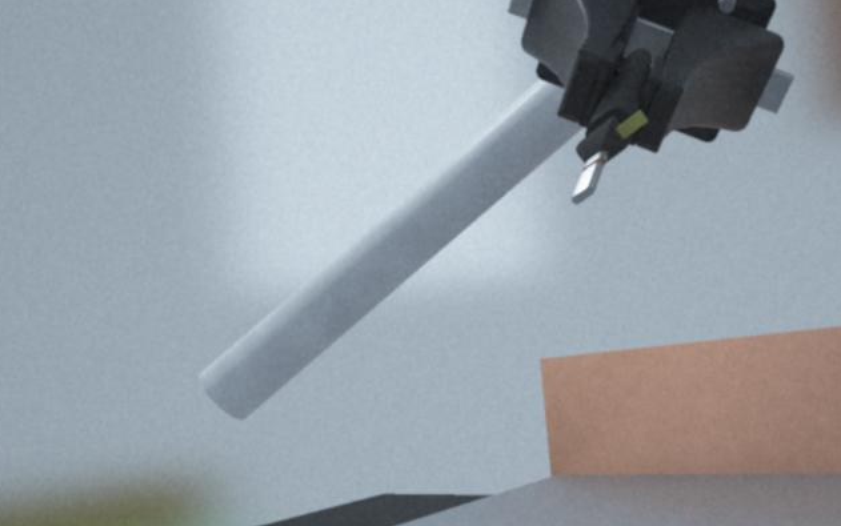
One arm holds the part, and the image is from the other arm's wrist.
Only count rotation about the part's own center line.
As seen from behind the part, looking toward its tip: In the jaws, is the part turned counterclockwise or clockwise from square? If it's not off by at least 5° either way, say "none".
counterclockwise
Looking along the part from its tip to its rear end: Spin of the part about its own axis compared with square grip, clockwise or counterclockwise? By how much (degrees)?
clockwise, 32°
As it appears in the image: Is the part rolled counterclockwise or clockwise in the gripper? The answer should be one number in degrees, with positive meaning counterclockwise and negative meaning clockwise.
-32
